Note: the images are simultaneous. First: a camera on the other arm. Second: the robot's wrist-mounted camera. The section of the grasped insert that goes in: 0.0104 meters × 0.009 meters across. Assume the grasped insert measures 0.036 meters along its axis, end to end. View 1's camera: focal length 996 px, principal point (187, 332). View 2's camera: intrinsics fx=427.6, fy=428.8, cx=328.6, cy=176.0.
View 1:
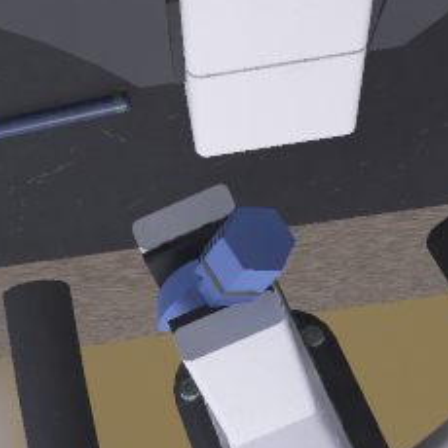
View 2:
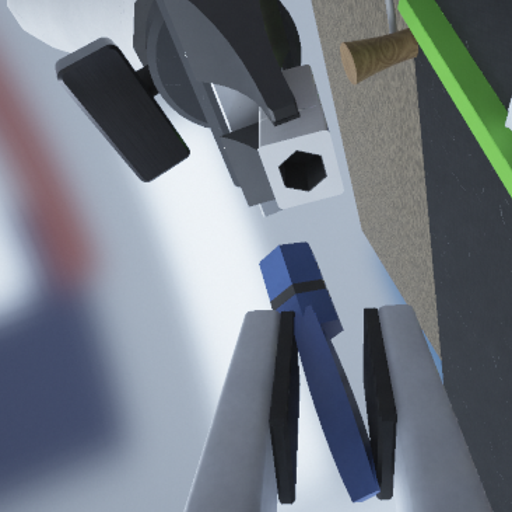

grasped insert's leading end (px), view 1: (259, 238)
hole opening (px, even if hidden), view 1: (264, 86)
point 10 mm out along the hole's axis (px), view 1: (264, 140)
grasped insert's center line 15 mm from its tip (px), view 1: (225, 277)
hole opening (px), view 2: (303, 171)
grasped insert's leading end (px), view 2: (286, 257)
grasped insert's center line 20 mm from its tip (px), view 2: (326, 370)
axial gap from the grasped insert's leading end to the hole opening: 23.8 mm
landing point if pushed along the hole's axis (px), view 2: (281, 183)
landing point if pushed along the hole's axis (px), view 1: (258, 128)

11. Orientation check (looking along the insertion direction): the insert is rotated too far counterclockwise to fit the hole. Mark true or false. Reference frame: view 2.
True

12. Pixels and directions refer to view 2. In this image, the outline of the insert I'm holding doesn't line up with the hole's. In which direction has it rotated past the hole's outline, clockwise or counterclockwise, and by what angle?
Counterclockwise, 3°.

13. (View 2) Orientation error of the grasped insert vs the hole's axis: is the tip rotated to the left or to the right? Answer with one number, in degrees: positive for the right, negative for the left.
-13

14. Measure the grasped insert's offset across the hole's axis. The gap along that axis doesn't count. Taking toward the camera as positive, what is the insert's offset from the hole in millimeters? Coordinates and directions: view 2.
-2.5 mm

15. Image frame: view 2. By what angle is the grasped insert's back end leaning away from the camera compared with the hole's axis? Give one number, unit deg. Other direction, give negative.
16

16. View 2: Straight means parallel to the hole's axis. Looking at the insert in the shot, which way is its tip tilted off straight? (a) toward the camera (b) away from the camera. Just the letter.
a

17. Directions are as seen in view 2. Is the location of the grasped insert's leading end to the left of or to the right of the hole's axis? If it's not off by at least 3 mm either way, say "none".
left

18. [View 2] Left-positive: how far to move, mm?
-4.9 mm

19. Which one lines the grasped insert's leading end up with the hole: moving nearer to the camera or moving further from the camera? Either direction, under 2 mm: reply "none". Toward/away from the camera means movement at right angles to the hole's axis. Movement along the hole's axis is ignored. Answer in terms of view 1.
further

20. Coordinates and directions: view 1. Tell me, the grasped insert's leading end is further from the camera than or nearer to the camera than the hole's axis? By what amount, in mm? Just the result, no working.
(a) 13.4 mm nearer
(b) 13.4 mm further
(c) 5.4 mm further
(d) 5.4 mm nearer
d
